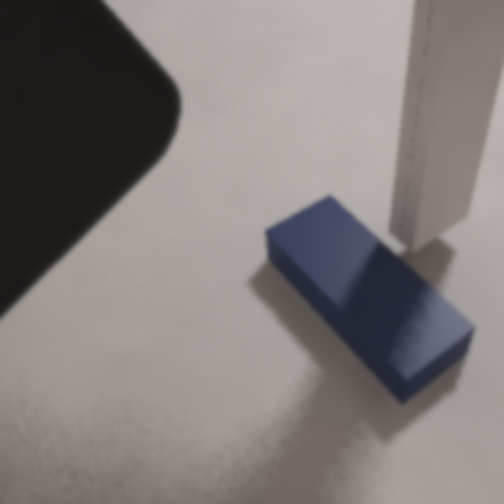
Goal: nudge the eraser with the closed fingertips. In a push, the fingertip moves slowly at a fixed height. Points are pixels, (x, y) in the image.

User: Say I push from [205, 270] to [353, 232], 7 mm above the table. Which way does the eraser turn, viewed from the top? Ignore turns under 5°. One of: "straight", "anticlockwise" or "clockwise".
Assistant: clockwise
